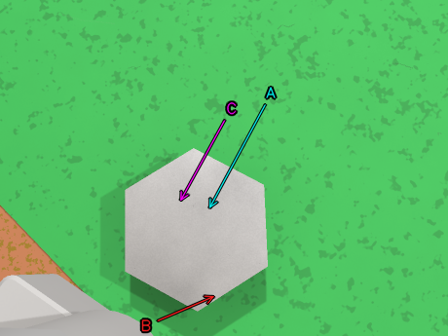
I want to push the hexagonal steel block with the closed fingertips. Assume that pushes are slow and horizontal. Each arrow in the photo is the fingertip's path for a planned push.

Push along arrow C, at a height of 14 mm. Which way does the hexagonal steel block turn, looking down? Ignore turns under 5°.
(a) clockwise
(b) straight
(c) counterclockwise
c
